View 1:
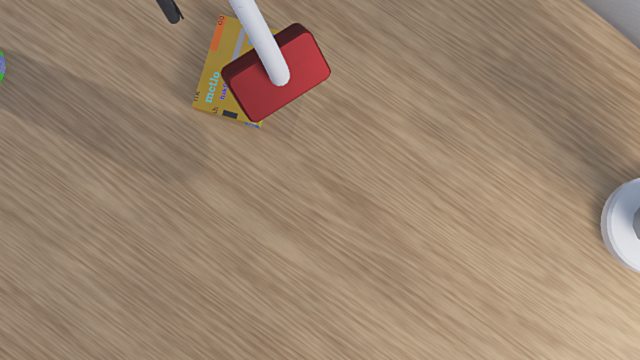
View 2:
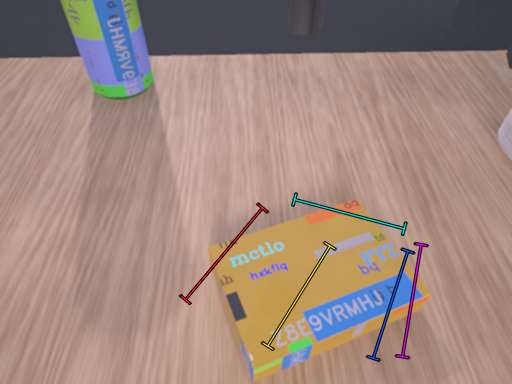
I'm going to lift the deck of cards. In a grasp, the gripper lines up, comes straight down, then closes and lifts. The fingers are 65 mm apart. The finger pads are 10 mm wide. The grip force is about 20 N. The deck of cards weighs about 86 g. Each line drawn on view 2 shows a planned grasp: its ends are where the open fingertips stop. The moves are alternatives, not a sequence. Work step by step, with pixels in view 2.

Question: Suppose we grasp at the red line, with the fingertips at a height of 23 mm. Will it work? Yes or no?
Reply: Open fingertips: (185, 299) and (262, 207)
Way in: clear.
Between the pads: nothing. They close 5 mm short of it.
Answer: No

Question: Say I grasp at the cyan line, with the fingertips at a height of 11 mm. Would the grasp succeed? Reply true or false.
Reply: Open fingertips: (294, 199) and (404, 228)
Way in: clear.
The fingers overlap it by 8 mm from their tips.
They meet a corner or a slope.
That's too steep for friction to hold.
Answer: false
